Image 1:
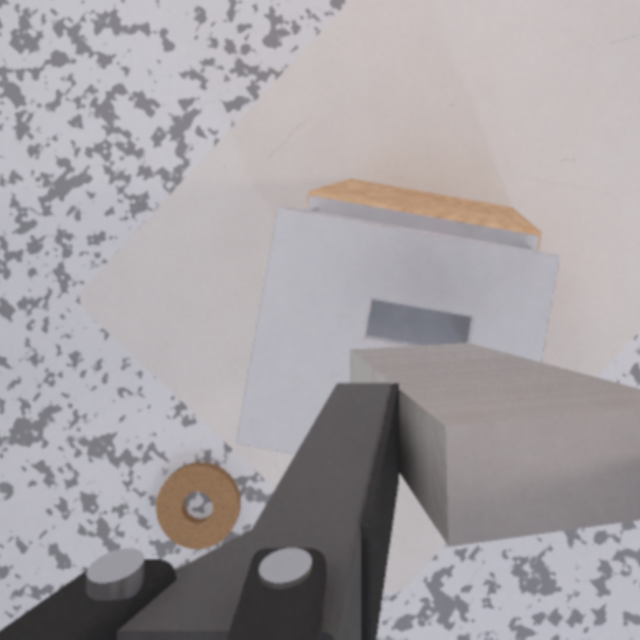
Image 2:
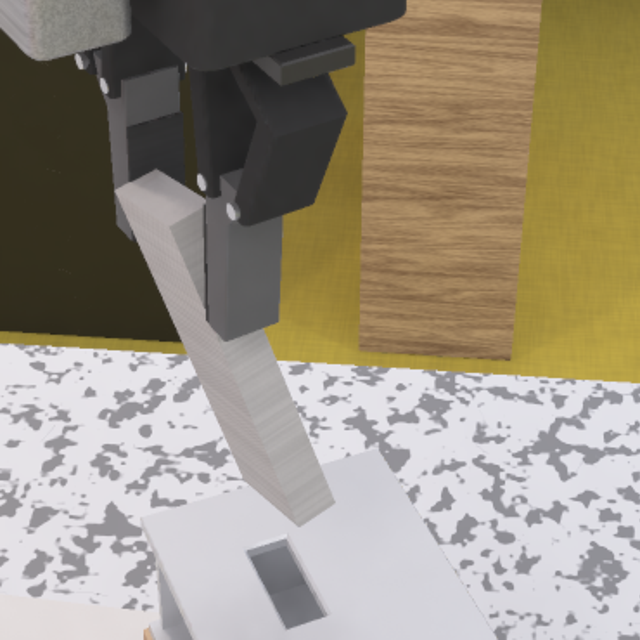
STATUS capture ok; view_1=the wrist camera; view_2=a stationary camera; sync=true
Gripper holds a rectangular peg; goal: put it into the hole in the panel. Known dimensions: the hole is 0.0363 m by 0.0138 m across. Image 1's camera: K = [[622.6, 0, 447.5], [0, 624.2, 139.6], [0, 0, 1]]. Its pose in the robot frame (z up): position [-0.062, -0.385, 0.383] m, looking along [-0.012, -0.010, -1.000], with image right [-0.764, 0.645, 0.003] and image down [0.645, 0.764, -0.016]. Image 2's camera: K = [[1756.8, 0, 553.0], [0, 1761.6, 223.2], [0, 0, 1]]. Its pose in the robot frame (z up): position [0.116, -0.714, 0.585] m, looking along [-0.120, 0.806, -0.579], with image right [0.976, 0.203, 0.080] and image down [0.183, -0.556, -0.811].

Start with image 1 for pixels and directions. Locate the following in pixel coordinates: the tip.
[411, 369]

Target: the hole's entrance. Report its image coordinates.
[418, 328]

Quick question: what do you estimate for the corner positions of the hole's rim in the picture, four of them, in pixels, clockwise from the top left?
[371, 299], [472, 317], [465, 356], [364, 338]

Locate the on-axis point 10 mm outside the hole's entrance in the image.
[416, 336]

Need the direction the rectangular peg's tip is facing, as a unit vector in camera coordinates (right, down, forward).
[-0.26, 0.23, 0.94]

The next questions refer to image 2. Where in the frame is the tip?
[288, 491]

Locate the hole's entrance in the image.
[286, 580]

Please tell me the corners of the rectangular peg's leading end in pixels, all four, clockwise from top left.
[243, 480], [279, 457], [335, 503], [299, 527]

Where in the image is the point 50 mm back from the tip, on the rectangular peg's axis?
[233, 362]

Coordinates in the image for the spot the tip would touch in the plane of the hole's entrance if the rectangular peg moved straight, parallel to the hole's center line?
[289, 579]

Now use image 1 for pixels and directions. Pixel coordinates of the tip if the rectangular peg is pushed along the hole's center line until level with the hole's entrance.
[417, 331]

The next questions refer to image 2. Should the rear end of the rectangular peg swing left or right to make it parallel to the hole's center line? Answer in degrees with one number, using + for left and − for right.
-18

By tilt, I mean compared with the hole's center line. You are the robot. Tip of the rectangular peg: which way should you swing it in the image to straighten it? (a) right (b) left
b

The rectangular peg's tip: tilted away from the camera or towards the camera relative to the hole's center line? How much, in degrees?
towards, 7°

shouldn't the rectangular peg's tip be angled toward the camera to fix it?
no

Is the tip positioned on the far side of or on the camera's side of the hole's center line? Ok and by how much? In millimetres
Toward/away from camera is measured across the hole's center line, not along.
far side, 0.4 mm

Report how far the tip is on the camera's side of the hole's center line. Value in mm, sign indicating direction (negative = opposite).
-0.4

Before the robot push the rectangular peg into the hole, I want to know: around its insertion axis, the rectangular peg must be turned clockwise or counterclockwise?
Clockwise

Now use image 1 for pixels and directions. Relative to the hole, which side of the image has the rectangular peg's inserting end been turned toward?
Left

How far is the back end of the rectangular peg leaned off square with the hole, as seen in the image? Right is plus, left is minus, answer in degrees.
13°
